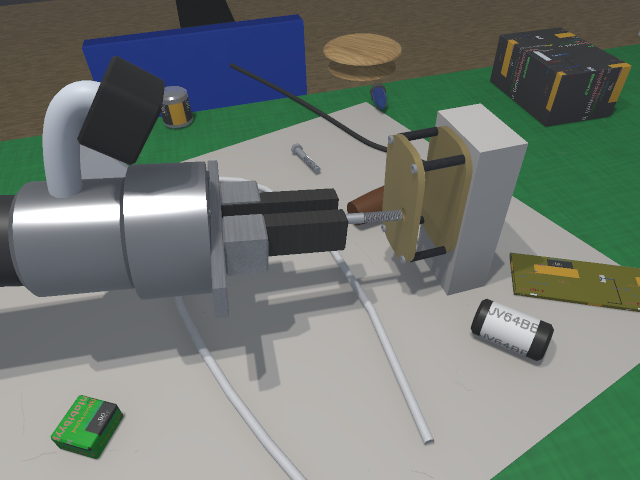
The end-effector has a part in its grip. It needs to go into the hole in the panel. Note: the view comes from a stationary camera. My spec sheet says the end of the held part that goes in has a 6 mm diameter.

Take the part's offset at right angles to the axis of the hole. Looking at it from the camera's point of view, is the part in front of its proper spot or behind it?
behind
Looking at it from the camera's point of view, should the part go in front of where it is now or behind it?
front
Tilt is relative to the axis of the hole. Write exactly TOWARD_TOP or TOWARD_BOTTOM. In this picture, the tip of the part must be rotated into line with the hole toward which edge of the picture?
TOWARD_TOP
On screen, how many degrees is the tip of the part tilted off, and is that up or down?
8°, down
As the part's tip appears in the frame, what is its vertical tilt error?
Tip tilted down
